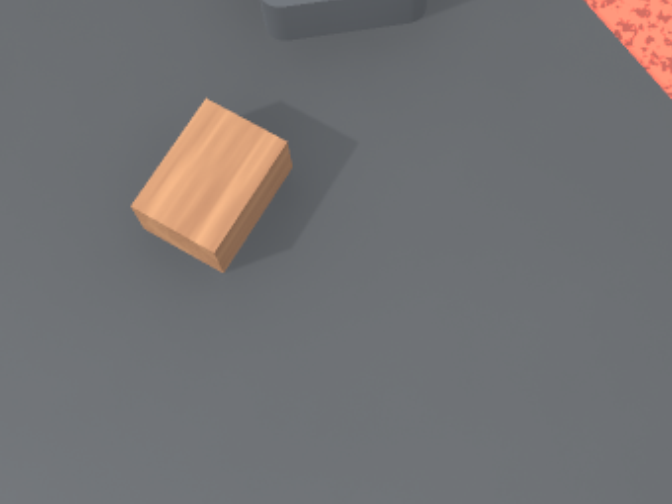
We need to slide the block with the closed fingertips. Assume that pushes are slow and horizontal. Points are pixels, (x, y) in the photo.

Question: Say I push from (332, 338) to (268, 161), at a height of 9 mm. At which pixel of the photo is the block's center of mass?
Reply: (214, 185)

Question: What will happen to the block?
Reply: It slides, and turns counterclockwise by about 30° (seen from above).
